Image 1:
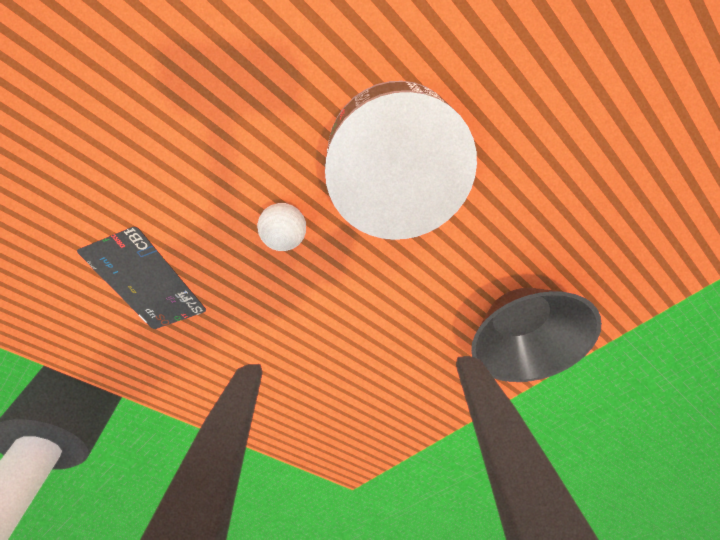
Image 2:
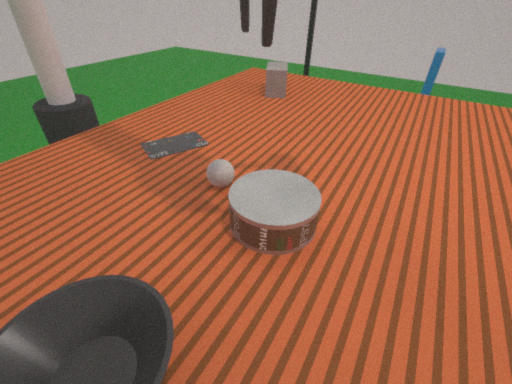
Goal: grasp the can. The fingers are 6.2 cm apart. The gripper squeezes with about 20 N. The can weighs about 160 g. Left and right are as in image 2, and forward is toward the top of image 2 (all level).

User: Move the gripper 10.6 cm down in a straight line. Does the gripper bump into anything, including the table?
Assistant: No.
